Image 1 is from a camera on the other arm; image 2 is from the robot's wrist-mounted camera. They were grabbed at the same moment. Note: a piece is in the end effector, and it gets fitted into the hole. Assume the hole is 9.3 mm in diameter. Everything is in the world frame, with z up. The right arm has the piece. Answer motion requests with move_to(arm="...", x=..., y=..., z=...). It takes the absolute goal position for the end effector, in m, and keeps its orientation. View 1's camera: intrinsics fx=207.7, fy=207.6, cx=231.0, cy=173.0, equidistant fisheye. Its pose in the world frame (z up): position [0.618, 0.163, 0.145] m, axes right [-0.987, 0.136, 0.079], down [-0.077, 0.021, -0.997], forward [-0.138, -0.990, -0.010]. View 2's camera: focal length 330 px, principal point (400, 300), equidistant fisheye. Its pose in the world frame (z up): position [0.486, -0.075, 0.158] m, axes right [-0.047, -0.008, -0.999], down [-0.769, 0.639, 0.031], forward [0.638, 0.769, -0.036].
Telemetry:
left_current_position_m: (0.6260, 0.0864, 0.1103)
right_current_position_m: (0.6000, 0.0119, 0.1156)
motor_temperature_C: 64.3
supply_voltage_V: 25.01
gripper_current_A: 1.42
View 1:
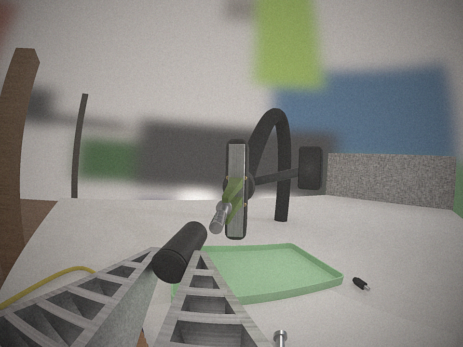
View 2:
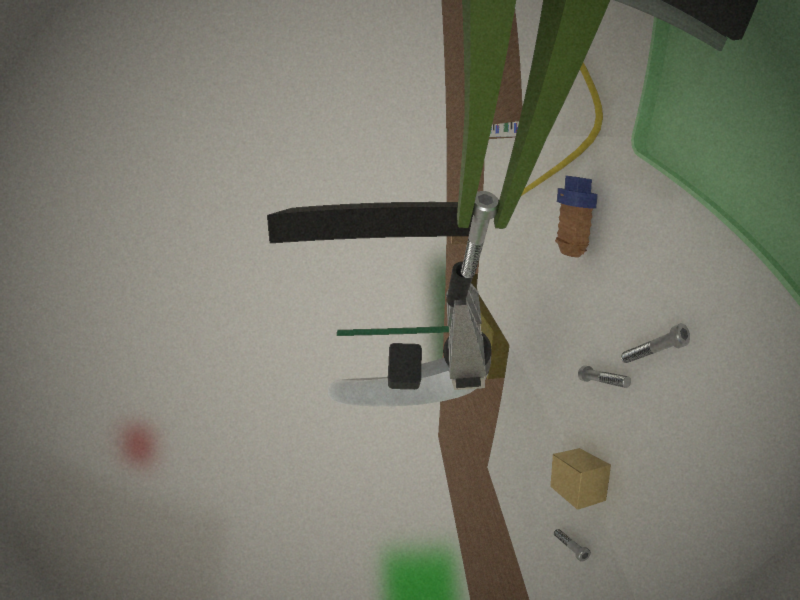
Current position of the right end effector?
(0.6000, 0.0119, 0.1156)

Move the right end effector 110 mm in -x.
move_to(arm="right", x=0.4900, y=0.0119, z=0.1156)
